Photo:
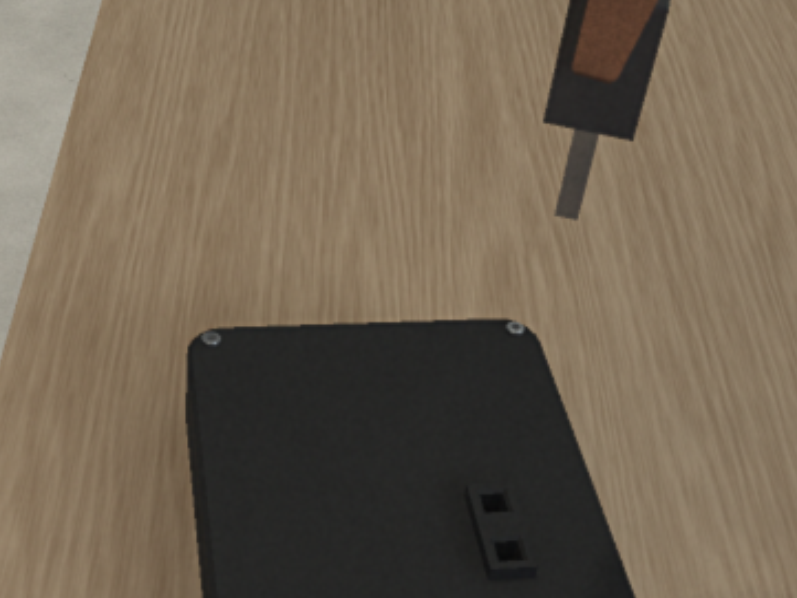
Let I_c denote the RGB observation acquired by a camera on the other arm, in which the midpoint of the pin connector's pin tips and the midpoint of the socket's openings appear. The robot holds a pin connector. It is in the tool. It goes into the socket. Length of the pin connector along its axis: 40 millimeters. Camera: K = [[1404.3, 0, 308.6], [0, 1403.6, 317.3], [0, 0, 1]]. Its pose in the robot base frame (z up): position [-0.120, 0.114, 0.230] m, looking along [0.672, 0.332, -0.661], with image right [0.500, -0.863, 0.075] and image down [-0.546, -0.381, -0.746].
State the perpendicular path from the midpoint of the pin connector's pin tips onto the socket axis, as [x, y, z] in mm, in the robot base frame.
[-1.9, -2.8, 0.0]
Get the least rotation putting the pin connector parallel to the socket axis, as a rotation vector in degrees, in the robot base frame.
[0, 0, 0]
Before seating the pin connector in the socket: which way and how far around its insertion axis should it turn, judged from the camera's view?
counterclockwise 22.6°
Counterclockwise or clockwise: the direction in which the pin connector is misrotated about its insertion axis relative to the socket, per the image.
clockwise
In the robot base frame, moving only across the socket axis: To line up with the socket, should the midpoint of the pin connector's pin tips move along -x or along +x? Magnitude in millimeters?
-x, 1.9 mm
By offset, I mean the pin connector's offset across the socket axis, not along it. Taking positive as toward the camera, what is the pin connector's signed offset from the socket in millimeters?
-2.5 mm
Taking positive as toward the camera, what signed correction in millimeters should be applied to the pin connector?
+2.5 mm
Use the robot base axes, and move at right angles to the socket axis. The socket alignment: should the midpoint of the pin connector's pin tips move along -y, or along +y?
-y
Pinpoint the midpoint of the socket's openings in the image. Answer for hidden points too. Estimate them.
(501, 524)
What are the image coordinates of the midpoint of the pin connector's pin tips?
(571, 189)
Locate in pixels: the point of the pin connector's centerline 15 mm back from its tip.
(591, 109)
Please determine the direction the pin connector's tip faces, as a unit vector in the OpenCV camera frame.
[-0.07, 0.75, 0.66]
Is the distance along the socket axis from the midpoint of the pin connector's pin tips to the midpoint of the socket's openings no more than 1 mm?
no
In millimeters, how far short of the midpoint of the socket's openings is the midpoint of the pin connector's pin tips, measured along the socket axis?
77.8 mm
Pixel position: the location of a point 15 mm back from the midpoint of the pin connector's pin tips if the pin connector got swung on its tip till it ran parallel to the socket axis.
(591, 109)
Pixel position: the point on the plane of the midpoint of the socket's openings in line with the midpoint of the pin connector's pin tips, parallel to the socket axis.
(492, 511)
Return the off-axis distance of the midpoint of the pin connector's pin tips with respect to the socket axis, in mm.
3.3 mm
